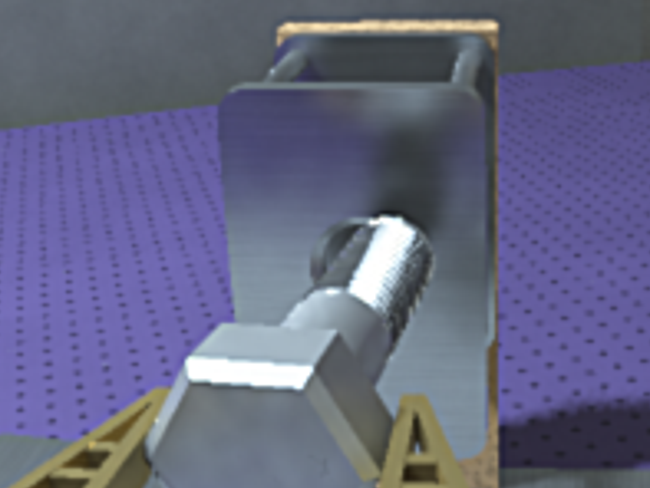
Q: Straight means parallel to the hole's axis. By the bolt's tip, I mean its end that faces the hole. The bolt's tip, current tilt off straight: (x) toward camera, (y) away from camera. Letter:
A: y
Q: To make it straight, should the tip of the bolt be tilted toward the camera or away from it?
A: The tip should be tilted 4° toward the camera.
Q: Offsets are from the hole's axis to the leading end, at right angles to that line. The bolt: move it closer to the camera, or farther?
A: Farther
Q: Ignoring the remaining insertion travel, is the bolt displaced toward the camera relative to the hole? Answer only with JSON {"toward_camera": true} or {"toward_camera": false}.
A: {"toward_camera": true}
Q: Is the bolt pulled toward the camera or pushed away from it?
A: pulled
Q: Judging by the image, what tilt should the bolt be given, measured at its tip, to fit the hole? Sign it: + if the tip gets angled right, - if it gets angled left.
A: -6°
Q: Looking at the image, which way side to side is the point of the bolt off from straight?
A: Right
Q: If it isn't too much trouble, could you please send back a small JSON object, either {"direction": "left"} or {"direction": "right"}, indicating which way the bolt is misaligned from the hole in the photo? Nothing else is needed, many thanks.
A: {"direction": "right"}
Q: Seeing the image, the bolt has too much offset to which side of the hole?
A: The right
